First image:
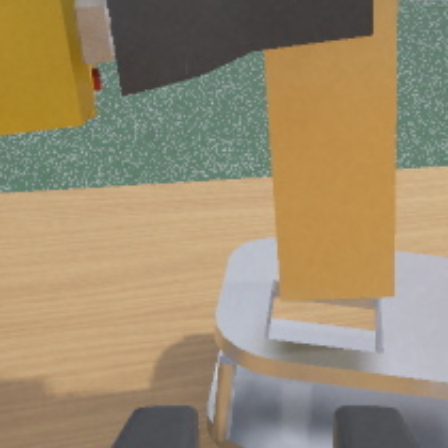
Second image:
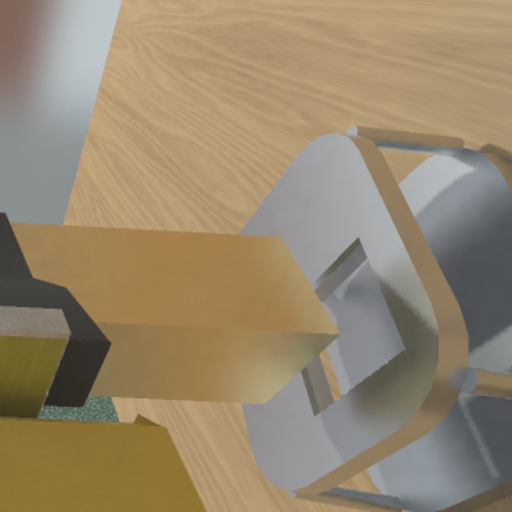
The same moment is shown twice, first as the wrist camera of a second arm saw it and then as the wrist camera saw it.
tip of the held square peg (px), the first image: (335, 272)
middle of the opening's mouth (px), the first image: (325, 314)
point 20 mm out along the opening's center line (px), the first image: (335, 251)
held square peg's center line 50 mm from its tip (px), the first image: (329, 98)
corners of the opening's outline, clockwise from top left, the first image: (276, 281), (377, 294), (379, 350), (268, 336)
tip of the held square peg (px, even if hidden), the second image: (276, 321)
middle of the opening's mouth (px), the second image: (336, 328)
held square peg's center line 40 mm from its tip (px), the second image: (117, 313)
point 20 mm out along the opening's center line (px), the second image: (249, 315)
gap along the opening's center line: 12.6 mm
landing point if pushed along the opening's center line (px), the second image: (329, 329)
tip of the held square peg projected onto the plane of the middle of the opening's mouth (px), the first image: (329, 311)

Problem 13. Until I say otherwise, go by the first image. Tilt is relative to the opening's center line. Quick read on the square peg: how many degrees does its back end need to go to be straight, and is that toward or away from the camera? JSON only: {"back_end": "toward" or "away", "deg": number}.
{"back_end": "away", "deg": 3}

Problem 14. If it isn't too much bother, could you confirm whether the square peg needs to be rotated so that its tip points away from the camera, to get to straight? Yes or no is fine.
No

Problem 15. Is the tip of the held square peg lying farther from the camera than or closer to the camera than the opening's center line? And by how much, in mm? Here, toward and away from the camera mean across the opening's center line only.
farther, 2.0 mm

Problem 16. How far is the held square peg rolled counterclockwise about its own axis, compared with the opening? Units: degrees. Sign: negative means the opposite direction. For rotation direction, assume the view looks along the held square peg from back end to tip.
3

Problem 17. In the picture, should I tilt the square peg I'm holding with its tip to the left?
Yes

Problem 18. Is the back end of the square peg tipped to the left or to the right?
left
